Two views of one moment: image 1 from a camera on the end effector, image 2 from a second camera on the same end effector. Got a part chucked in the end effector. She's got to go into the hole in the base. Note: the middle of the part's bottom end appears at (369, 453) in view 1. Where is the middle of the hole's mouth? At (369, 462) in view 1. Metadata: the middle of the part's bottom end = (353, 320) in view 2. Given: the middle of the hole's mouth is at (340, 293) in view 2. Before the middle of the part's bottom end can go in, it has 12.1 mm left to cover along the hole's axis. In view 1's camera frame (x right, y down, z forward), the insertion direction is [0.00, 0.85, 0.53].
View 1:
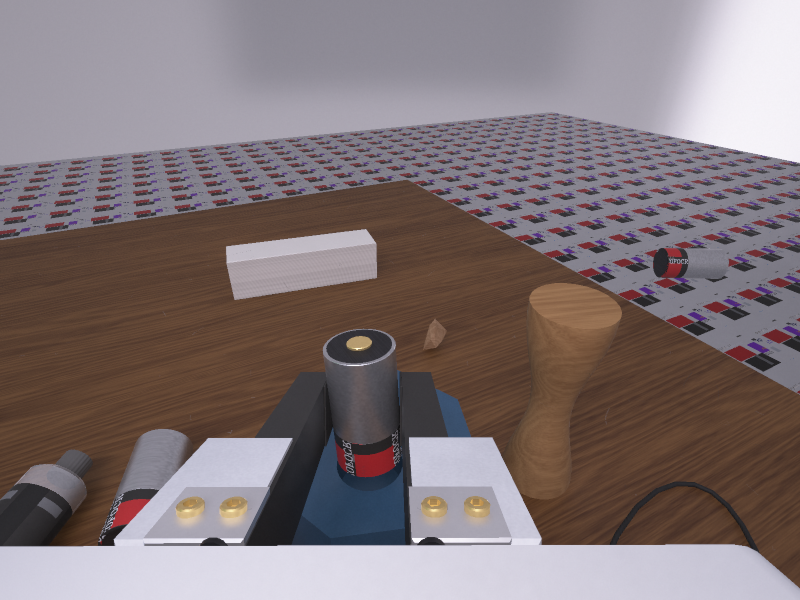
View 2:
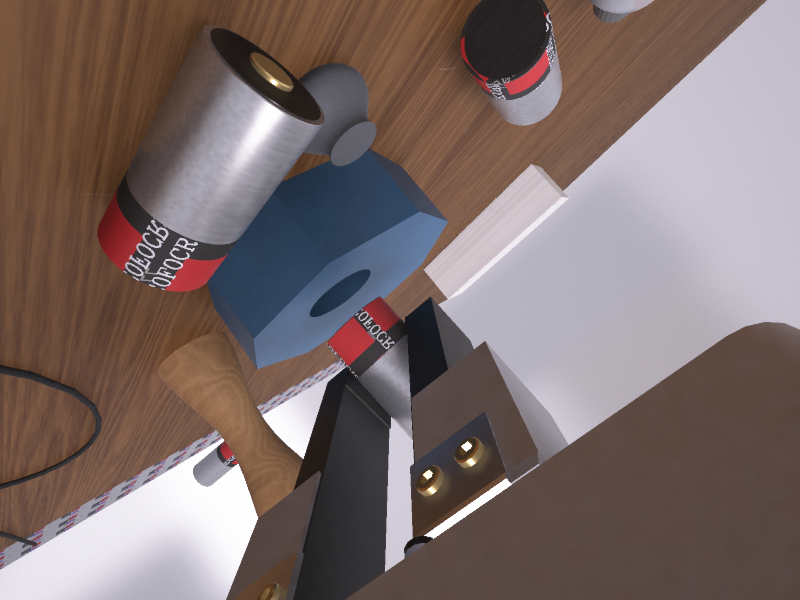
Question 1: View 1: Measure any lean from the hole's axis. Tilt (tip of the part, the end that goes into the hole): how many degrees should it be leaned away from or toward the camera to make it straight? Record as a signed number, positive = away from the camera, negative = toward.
6.9°
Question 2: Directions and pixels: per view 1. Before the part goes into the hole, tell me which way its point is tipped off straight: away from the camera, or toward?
Toward
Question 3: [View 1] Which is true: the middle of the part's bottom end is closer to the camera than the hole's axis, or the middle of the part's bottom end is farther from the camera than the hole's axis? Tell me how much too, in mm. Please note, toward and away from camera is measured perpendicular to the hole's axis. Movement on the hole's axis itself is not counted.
closer, 5.4 mm
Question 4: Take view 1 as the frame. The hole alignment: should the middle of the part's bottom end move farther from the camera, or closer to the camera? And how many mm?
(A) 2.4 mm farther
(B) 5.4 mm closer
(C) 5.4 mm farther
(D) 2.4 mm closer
C
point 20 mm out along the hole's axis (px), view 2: (372, 335)
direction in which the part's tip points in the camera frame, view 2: [-0.67, -0.74, 0.06]
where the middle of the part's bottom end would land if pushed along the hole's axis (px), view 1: (370, 473)
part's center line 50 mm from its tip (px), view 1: (359, 345)
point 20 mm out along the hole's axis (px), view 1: (368, 429)
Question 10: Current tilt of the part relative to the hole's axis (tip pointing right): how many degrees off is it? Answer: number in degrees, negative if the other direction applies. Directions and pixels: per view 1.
2.1
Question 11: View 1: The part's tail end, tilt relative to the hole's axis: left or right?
left
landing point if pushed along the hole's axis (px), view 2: (333, 294)
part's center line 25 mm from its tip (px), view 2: (400, 371)
